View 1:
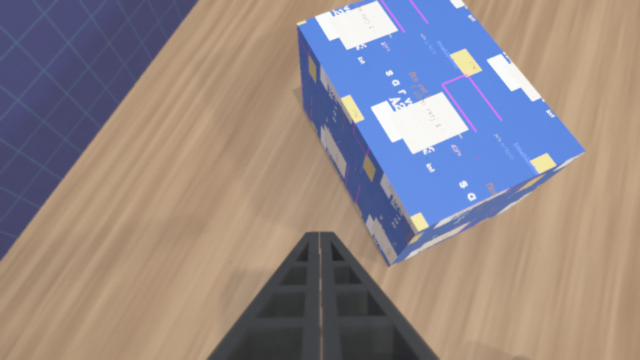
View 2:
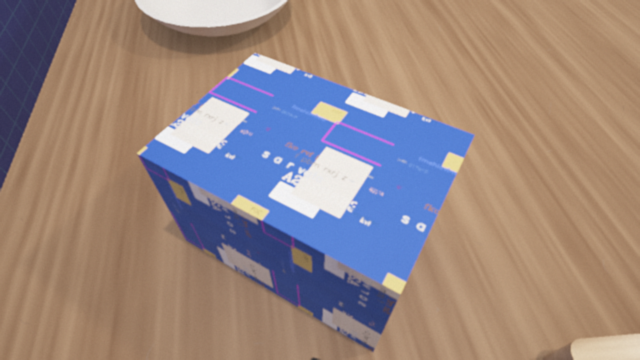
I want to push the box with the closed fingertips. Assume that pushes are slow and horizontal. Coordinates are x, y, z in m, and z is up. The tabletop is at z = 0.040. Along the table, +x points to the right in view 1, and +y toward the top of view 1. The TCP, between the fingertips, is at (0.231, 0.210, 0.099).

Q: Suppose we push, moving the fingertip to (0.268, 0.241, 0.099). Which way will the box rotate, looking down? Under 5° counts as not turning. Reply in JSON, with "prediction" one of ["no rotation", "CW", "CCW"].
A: {"prediction": "CCW"}
